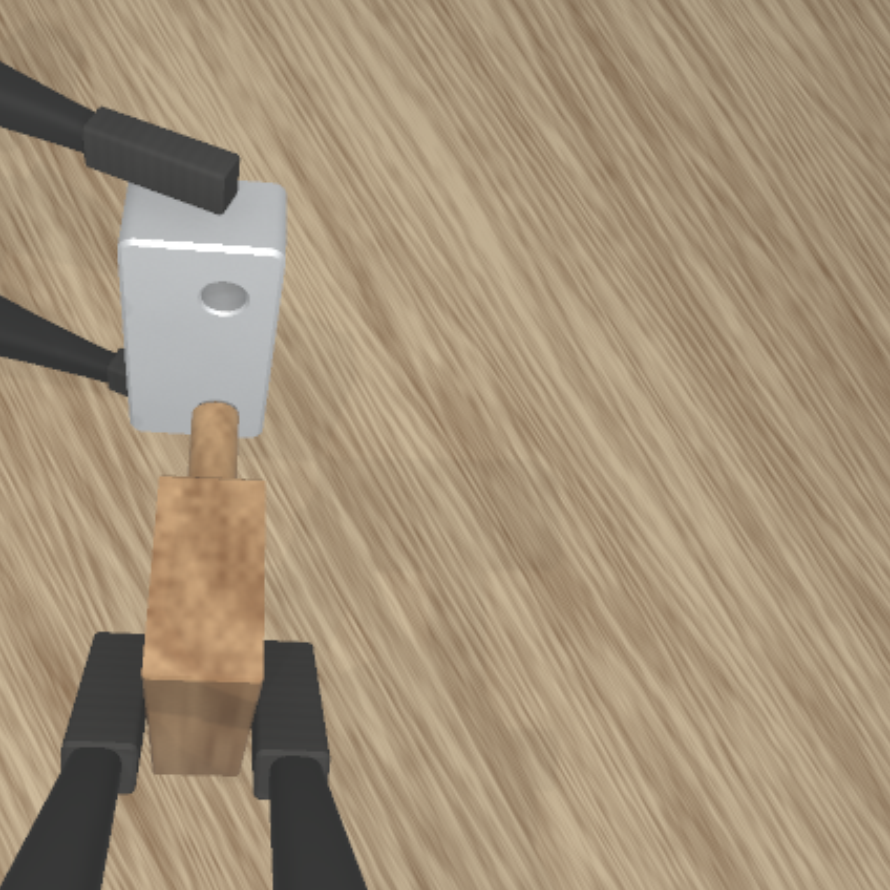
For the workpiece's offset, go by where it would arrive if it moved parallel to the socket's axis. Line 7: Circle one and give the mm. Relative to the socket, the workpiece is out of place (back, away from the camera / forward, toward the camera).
Forward, toward the camera, 7.3 mm
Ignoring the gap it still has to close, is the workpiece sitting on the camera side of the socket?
Yes
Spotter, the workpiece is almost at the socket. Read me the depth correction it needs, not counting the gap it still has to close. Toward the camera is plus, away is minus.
-7.3 mm
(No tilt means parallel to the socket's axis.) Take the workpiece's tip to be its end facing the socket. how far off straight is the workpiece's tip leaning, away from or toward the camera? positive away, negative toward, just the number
-2°
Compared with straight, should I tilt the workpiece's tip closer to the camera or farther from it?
Farther from the camera.
